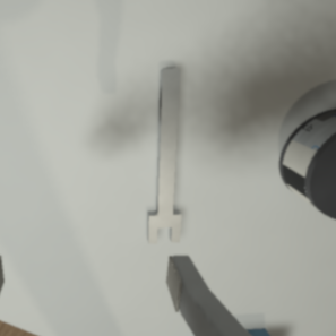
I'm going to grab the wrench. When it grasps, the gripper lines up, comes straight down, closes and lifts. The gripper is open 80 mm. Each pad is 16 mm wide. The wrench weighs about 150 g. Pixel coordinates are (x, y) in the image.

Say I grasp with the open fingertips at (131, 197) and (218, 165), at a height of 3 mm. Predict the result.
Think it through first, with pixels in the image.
Way in: clear.
The fingers overlap it by 4 mm from their tips.
Width at the pads: 18 mm
Once gripped, the pads press on it head-on.
Weight: about 150 g
Center of mass: (165, 171), 13 mm horizontally from the middle of where it's gripped
The pads can hold that.
Answer: It's held firmly, and lifts cleanly.
